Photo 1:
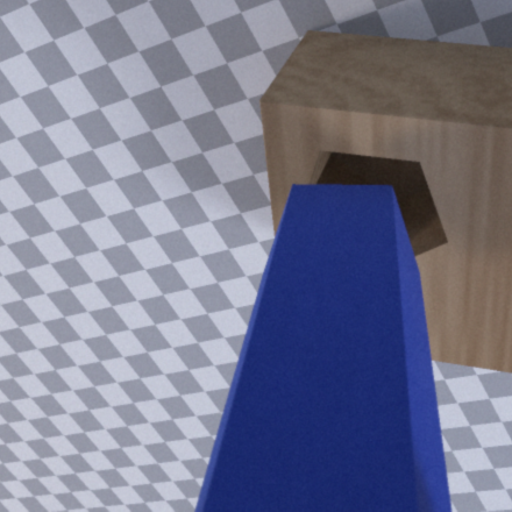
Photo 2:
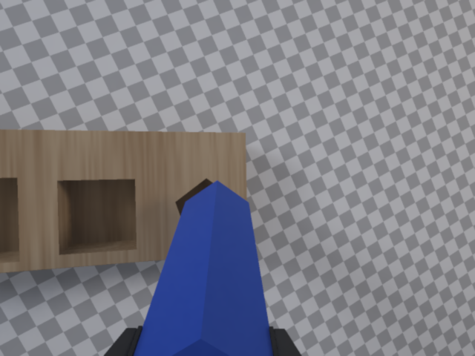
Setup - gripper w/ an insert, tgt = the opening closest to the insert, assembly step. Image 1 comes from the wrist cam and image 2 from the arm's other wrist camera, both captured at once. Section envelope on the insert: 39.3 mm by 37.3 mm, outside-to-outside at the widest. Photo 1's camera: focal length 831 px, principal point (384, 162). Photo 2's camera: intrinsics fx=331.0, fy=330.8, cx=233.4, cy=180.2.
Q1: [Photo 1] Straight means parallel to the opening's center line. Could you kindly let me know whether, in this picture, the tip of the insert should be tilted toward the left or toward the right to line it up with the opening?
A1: The tip should be tilted toward the right.
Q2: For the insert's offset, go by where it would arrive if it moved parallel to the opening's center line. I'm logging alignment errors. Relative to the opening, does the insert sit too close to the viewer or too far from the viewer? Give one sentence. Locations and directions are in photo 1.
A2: It sits too far from the viewer.
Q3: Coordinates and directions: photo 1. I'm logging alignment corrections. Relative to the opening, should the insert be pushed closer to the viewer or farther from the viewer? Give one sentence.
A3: It should be pushed closer to the viewer.
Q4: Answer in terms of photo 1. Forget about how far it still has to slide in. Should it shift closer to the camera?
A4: Yes
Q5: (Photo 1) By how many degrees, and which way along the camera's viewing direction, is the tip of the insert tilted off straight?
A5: 20° away from the camera
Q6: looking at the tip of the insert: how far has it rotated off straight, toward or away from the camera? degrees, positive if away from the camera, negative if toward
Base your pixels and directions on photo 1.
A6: +20°
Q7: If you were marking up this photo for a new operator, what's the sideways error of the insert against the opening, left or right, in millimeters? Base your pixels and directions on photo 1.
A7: Left, 3.4 mm
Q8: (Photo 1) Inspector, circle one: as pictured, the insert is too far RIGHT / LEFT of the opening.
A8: Left
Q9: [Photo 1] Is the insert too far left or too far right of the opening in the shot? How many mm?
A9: Left, 3.4 mm
